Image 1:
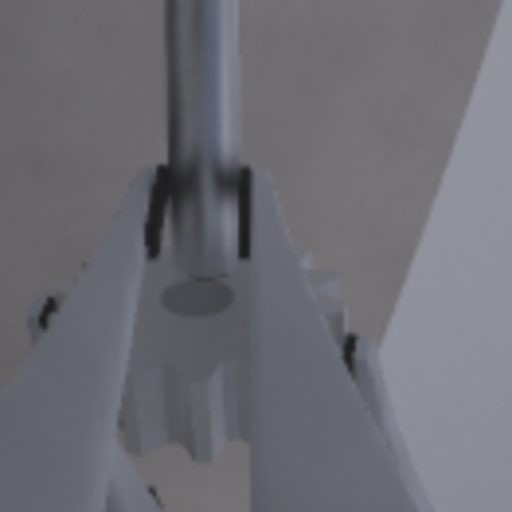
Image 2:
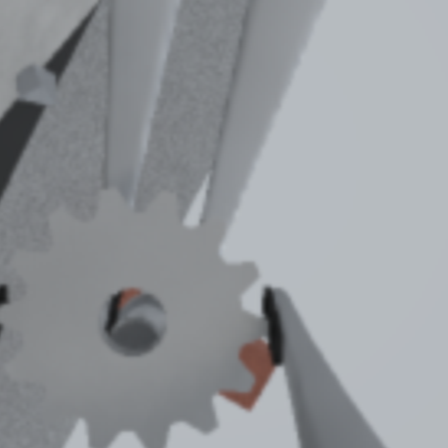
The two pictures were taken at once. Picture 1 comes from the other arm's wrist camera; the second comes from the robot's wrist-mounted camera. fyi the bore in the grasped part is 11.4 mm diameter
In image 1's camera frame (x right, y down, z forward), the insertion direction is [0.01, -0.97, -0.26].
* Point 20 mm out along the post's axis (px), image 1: (209, 370)

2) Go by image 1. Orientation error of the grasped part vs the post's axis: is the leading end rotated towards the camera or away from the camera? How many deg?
Away, 1°
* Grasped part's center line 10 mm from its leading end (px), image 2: (132, 321)
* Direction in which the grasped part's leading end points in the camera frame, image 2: [-0.06, 0.14, 0.99]
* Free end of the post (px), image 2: (135, 345)
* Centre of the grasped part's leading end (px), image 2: (133, 318)
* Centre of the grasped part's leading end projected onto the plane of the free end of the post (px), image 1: (196, 281)

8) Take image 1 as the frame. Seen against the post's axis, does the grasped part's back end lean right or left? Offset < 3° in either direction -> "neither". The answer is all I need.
neither

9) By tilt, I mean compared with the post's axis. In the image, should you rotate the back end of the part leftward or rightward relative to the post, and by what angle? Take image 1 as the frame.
Leftward, 2°
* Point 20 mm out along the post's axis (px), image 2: (129, 356)
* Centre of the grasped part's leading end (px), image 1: (197, 297)
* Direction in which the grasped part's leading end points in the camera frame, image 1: [-0.02, -0.97, -0.25]
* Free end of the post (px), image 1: (206, 265)

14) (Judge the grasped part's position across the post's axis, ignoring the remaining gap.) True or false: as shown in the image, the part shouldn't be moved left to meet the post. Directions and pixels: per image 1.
True

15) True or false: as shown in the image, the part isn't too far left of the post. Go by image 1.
False
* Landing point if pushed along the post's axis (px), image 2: (134, 317)

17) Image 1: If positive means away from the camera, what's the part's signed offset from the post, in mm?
-5 mm

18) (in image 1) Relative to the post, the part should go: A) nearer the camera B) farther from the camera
B

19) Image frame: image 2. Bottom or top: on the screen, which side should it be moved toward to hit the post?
bottom

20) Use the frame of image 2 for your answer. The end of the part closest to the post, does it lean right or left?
It leans left.

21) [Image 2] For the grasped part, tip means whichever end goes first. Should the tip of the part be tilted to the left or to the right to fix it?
The tip should be tilted to the right.
